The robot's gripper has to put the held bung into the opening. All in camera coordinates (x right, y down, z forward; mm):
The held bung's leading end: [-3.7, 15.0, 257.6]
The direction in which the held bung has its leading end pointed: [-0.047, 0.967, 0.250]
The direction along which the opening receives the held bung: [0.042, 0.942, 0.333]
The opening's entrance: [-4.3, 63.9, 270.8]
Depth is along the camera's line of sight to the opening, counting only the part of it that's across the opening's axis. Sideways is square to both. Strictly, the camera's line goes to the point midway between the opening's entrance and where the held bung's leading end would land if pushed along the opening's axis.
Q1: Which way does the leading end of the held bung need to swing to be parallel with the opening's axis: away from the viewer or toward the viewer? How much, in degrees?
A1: away, 5 degrees
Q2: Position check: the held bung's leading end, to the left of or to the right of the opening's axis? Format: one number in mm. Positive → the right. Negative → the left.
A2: 2.8
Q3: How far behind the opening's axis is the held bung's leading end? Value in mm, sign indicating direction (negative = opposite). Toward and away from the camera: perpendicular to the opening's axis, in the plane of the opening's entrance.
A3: 3.7
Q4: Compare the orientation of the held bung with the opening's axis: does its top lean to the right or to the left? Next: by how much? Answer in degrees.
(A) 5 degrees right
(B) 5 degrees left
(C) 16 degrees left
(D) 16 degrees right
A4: A
